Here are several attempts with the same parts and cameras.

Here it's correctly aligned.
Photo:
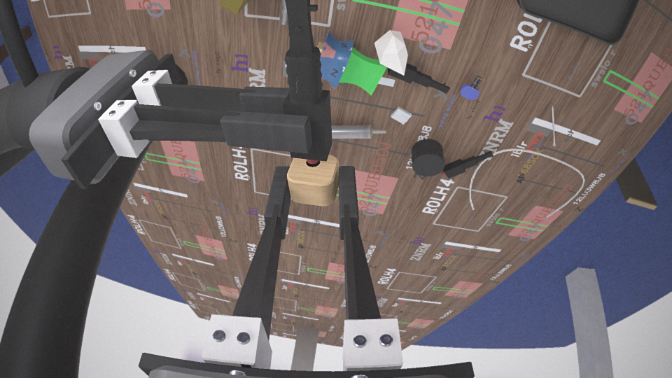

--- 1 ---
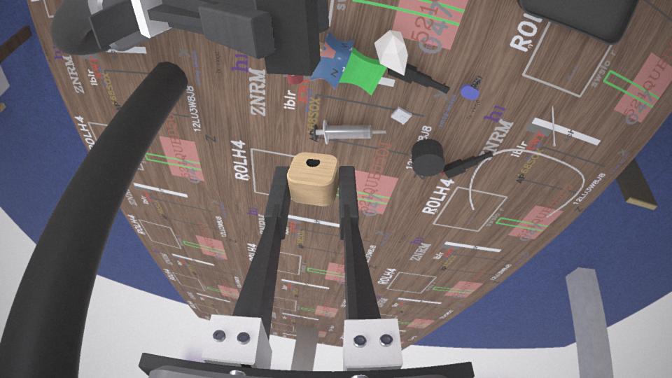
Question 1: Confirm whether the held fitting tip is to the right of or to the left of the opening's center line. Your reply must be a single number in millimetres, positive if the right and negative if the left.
-3.8
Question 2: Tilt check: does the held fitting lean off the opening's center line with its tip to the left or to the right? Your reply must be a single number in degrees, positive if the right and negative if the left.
0.0
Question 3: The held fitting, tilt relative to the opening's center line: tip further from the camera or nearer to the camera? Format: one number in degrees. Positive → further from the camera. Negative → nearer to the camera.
0.0
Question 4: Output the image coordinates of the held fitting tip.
(295, 80)
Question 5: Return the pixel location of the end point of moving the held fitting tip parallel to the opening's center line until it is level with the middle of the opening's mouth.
(306, 170)
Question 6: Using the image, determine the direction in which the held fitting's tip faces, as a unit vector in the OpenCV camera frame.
[0.03, 0.68, 0.73]
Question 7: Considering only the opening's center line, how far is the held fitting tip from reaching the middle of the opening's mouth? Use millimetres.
50.8 mm

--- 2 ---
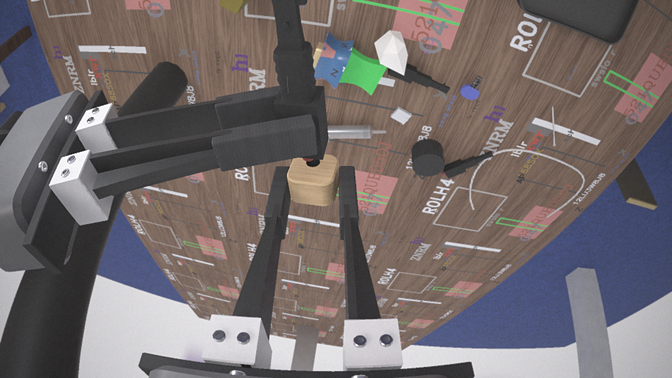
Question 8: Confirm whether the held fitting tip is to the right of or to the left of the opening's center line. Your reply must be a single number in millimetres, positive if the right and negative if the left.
-1.9
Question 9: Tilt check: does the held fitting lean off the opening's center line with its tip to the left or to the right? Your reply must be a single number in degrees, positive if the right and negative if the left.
1.7
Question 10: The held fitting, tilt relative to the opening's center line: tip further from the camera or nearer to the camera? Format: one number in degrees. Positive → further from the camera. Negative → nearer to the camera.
5.4
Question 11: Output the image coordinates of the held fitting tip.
(308, 156)
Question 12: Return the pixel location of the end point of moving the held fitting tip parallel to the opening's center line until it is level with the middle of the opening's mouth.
(310, 169)
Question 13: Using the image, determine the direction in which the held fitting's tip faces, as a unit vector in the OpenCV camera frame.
[0.05, 0.61, 0.79]
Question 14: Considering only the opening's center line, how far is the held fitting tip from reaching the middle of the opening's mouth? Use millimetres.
8.6 mm

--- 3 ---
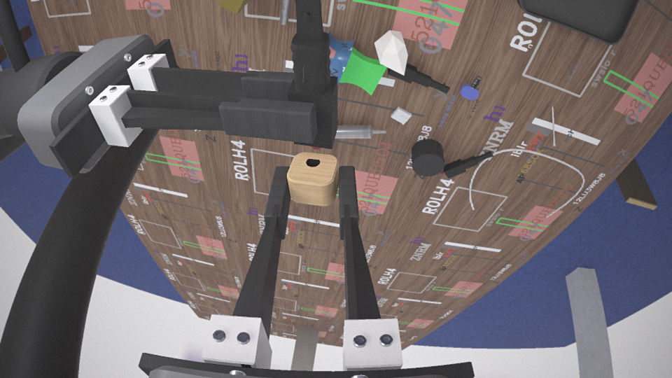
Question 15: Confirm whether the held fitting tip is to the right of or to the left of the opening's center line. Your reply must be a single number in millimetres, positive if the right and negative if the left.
2.7
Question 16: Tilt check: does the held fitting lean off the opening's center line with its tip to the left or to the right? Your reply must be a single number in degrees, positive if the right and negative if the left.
-0.7
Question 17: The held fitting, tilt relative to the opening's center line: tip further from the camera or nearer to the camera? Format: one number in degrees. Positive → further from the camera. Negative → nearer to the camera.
9.0
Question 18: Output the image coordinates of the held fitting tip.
(316, 144)
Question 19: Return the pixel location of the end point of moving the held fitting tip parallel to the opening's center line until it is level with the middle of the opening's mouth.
(318, 162)
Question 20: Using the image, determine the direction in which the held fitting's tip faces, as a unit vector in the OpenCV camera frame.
[0.01, 0.56, 0.83]
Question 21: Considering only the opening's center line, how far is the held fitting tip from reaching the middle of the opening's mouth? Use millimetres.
11.9 mm

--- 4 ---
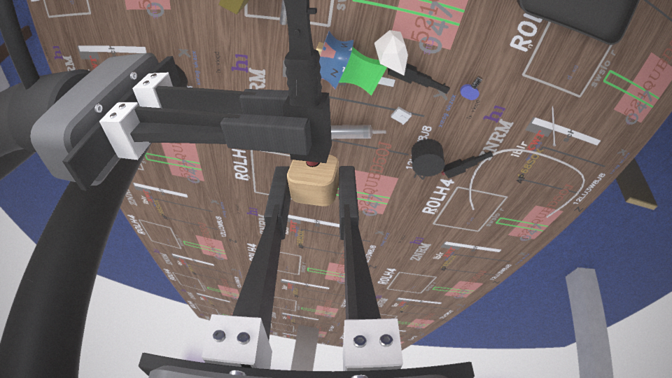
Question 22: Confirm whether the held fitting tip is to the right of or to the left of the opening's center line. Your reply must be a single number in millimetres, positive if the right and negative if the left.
-0.2
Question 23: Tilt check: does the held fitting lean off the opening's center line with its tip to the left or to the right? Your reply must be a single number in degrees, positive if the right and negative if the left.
0.1
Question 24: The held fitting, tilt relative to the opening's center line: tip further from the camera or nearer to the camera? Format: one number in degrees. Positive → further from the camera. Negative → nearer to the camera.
-0.4
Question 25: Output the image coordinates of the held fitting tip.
(312, 161)
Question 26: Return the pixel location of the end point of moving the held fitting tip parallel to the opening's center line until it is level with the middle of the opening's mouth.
(312, 162)
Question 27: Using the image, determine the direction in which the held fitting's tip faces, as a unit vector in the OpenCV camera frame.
[0.04, 0.69, 0.72]
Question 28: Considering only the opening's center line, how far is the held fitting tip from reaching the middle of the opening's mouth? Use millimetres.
0.2 mm

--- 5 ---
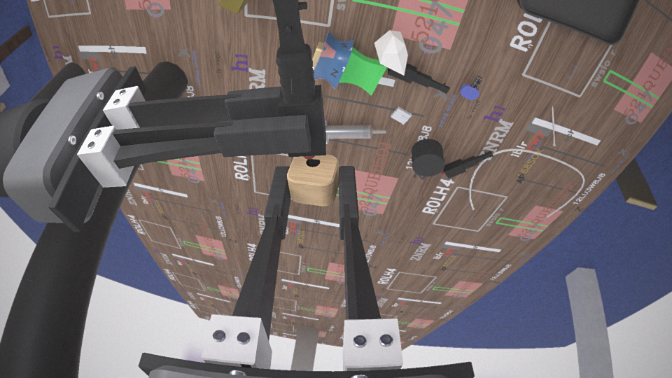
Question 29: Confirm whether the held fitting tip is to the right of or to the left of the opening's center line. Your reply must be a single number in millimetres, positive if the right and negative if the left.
-1.5
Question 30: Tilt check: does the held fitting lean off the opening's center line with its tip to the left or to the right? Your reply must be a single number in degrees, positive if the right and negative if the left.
1.9
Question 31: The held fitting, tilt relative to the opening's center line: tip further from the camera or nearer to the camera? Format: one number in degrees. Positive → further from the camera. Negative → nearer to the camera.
5.4
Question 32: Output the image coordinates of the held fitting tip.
(309, 154)
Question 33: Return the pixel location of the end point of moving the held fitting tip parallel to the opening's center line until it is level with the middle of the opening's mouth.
(310, 161)
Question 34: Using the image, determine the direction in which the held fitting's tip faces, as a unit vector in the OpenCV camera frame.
[0.06, 0.61, 0.79]
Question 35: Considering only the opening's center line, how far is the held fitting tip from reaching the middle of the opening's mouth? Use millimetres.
4.8 mm

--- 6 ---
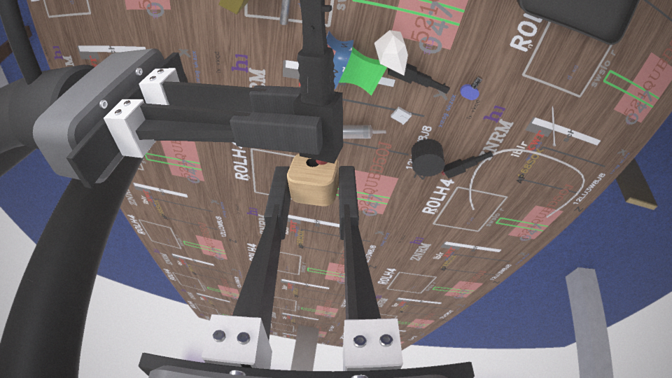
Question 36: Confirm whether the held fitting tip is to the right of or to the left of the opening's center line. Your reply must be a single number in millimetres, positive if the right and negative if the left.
4.7
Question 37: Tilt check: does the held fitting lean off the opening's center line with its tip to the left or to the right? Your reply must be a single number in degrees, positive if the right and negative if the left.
-0.4
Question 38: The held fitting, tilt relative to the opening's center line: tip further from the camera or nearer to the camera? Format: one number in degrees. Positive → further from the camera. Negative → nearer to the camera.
-0.3
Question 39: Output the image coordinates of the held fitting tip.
(322, 160)
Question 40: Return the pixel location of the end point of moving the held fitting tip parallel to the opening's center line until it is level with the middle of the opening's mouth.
(322, 162)
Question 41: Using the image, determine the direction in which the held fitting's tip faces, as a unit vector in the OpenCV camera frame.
[0.03, 0.69, 0.72]
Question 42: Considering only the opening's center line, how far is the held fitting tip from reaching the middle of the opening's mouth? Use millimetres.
1.5 mm

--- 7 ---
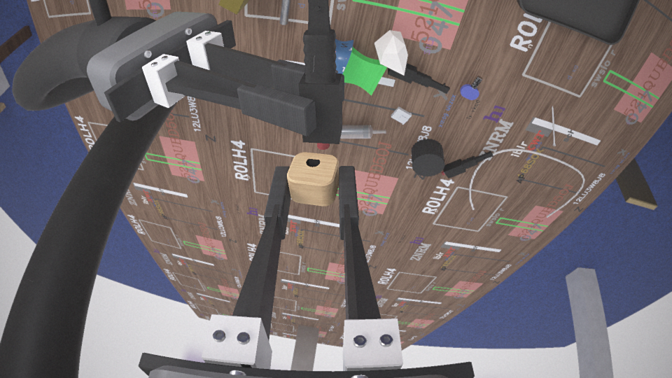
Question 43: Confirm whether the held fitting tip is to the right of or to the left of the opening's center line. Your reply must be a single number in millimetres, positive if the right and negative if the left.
5.9
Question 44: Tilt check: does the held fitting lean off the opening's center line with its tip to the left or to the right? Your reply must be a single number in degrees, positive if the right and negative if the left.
-1.7
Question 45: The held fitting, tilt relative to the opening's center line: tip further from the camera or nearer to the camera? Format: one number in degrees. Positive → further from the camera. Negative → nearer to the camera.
-6.1
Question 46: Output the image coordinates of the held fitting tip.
(323, 146)
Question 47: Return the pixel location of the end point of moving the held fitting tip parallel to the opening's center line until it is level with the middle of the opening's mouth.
(323, 154)
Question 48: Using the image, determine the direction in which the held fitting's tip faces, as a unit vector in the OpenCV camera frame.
[0.01, 0.76, 0.65]
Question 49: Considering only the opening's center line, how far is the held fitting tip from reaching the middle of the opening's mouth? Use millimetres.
5.5 mm
